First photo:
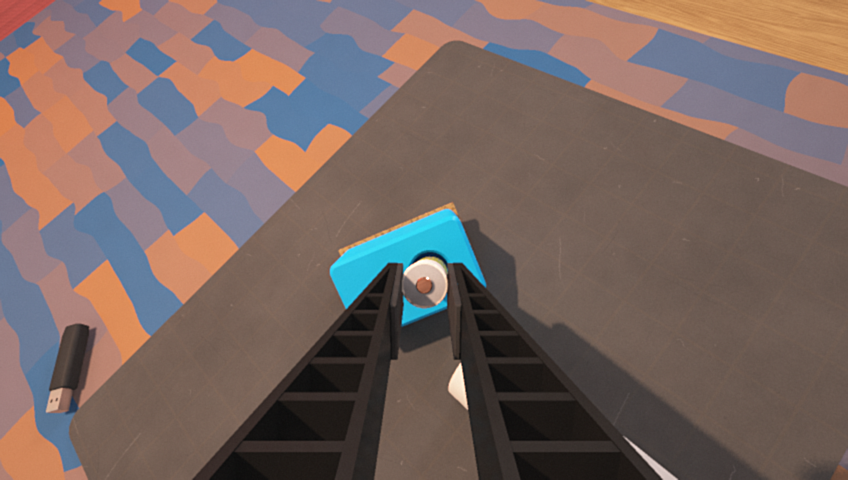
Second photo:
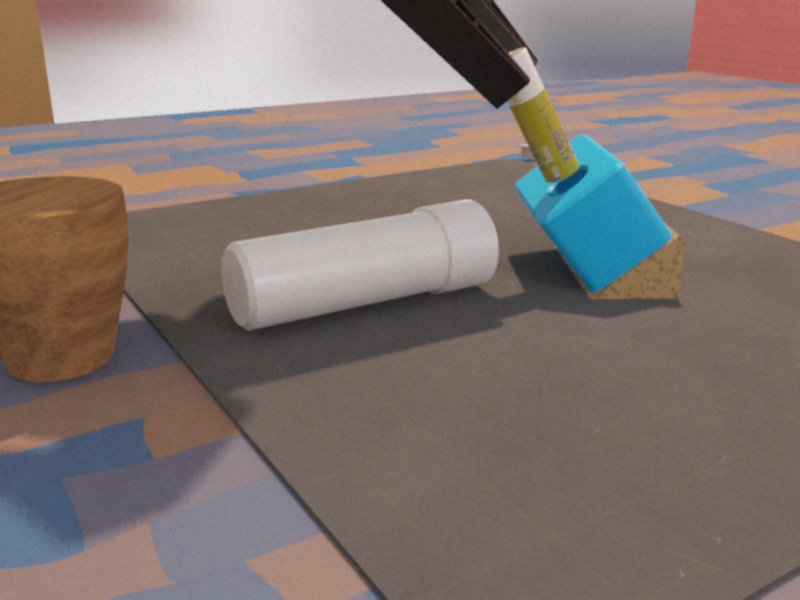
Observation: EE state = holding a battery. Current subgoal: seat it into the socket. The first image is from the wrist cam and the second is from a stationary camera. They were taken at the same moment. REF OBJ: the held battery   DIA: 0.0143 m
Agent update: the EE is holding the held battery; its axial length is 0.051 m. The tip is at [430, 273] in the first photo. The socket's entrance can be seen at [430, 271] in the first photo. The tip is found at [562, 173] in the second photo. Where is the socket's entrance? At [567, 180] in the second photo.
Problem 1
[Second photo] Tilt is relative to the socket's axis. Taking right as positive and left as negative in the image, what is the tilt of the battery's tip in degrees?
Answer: -10°
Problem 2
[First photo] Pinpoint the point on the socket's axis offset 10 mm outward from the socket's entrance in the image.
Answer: [430, 277]
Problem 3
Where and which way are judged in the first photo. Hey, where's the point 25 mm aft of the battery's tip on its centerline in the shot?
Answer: [427, 278]
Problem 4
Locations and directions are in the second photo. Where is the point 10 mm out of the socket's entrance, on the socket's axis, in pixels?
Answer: [553, 161]
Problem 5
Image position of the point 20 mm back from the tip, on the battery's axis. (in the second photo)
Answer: [541, 128]
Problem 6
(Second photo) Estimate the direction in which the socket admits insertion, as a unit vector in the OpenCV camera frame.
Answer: [0.62, 0.72, 0.32]
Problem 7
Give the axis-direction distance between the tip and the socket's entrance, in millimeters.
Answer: 3.6 mm
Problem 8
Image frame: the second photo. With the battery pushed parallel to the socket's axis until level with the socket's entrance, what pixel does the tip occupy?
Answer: [567, 180]
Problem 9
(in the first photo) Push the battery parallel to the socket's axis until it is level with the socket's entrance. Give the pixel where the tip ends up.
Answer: [430, 271]
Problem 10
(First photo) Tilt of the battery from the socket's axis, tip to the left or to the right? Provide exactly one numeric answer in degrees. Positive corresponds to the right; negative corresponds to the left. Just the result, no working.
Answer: 3
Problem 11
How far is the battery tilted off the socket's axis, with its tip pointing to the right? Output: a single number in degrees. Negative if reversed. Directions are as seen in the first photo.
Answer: 3
